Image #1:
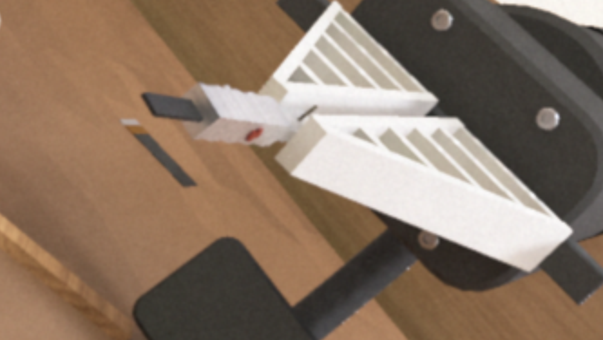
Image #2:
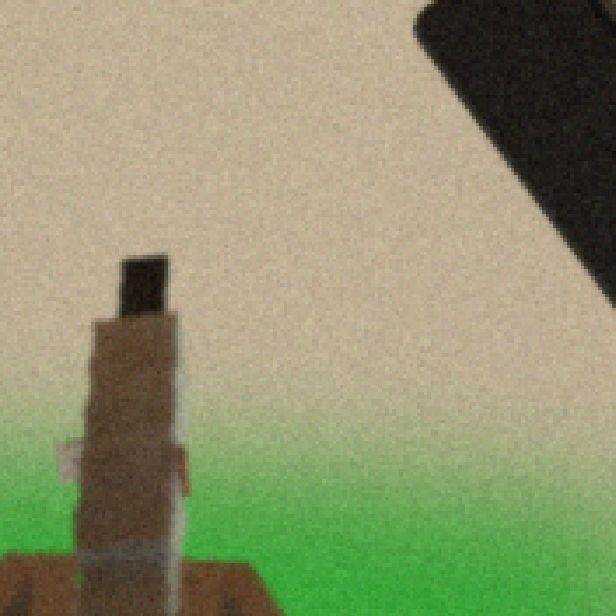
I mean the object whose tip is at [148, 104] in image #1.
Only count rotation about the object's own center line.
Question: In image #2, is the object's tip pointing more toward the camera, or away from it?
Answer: away
